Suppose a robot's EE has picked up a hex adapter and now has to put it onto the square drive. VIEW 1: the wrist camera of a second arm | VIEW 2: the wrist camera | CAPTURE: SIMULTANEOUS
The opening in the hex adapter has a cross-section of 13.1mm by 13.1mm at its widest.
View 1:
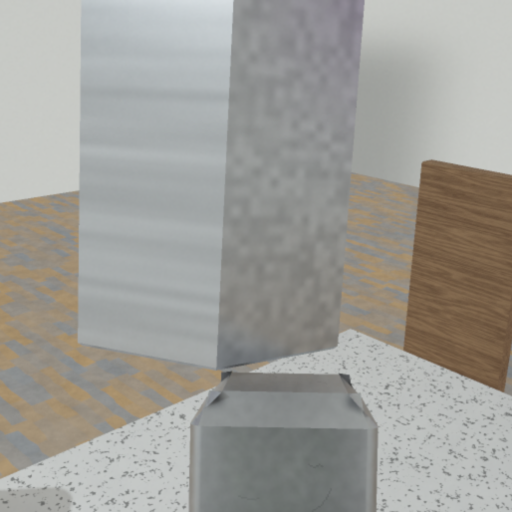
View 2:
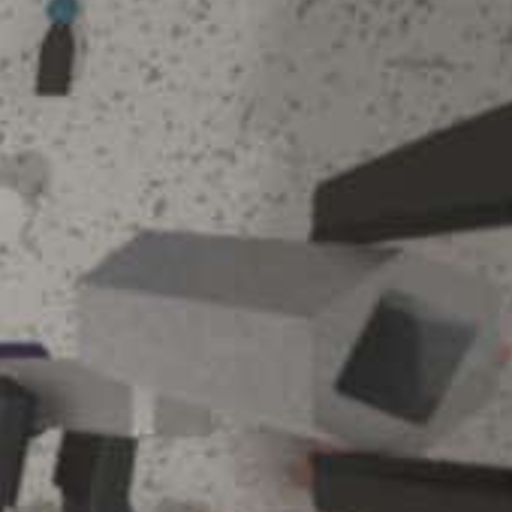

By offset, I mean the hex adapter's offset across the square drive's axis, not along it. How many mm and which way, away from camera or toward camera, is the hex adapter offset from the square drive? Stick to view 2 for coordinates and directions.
7.3 mm toward the camera.
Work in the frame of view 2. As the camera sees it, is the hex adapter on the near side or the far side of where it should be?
the near side
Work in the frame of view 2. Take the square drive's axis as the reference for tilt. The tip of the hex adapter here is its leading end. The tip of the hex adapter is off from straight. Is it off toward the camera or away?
toward
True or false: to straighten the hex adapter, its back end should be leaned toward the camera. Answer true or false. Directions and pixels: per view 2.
true
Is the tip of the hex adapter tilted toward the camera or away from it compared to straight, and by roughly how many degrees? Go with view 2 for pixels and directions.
Toward the camera, 2°
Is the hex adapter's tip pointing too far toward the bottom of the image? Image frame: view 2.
No
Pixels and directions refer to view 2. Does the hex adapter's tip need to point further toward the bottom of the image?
Yes
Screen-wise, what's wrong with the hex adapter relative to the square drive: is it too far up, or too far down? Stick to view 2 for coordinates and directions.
It's too far up on the screen.
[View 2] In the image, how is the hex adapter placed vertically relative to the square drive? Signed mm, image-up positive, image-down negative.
+13.7 mm
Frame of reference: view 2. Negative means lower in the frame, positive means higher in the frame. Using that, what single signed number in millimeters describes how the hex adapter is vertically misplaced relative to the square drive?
+13.7 mm
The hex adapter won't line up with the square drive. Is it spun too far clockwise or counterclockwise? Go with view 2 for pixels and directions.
It's spun 21° too far clockwise.
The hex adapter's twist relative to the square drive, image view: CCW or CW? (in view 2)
CW
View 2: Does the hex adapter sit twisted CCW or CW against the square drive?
It sits twisted 21° CW.
